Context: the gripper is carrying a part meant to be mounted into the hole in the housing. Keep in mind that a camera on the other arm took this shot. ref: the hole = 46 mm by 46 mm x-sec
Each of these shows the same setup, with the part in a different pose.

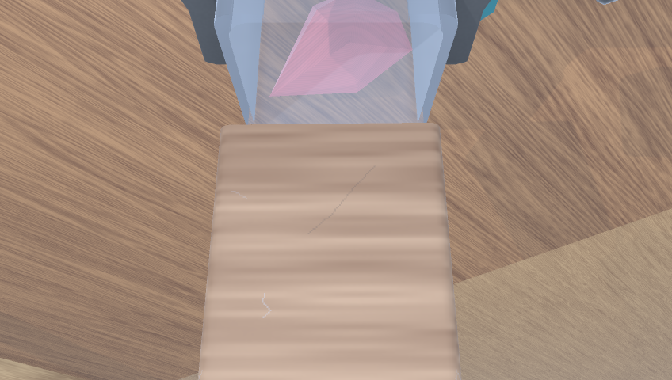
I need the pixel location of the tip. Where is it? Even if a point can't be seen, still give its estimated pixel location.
[332, 168]
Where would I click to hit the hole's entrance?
[336, 86]
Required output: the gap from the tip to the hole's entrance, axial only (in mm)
25 mm

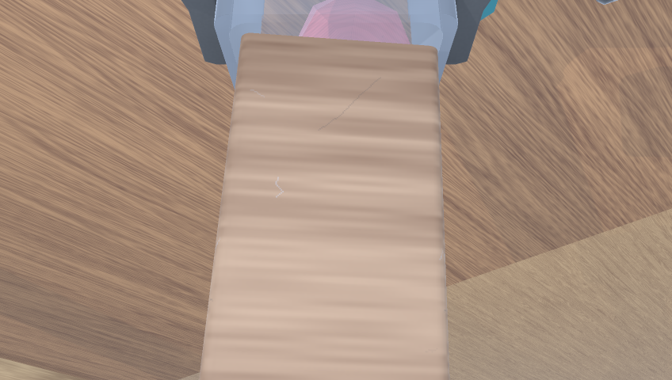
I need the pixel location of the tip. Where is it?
[334, 91]
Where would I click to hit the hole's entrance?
[336, 86]
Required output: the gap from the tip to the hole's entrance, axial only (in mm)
4 mm

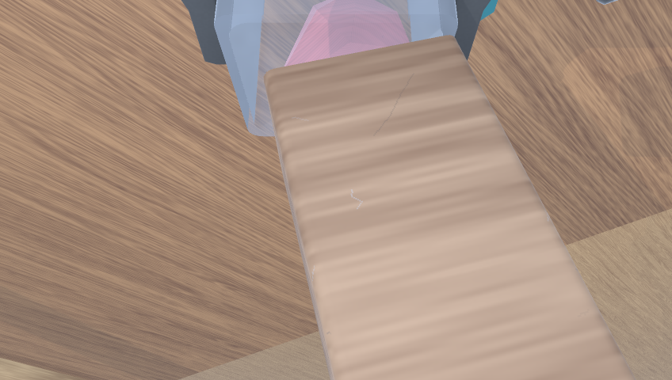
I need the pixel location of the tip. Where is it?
[359, 116]
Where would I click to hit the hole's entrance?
[336, 86]
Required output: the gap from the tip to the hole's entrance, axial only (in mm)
10 mm

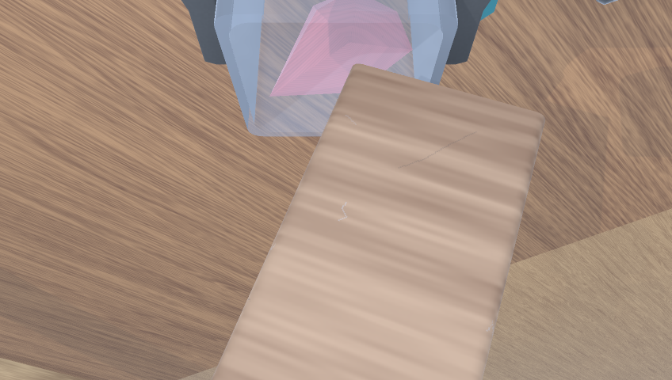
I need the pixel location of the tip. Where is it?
[433, 139]
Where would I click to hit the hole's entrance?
[336, 86]
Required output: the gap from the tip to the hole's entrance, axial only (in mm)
15 mm

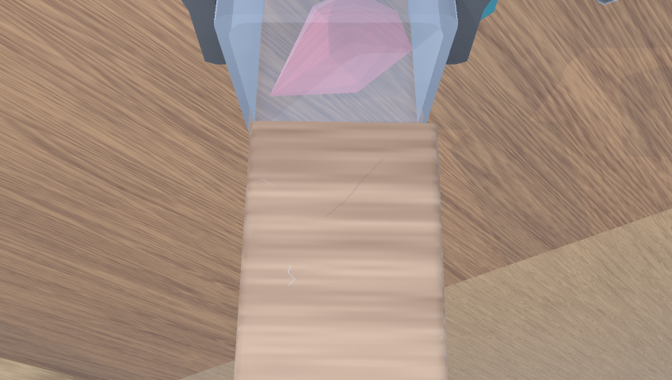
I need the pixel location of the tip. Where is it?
[342, 153]
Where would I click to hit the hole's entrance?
[336, 86]
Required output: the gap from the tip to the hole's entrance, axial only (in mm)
15 mm

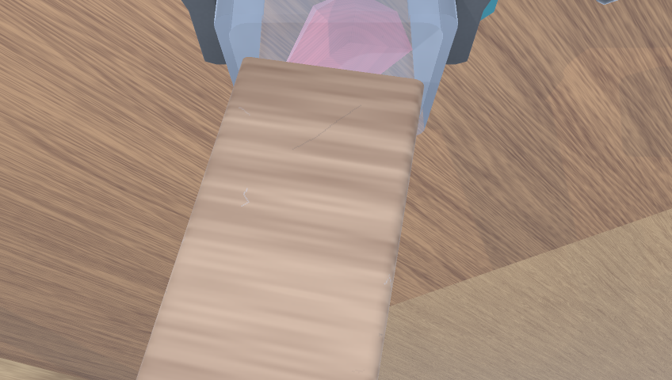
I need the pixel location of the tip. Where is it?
[335, 117]
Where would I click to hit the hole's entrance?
[336, 86]
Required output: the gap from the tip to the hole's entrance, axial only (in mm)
6 mm

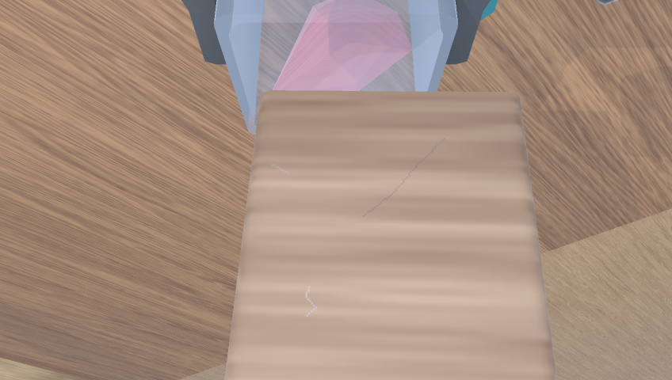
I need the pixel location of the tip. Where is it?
[383, 154]
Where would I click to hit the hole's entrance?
[336, 86]
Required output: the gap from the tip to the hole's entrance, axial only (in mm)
29 mm
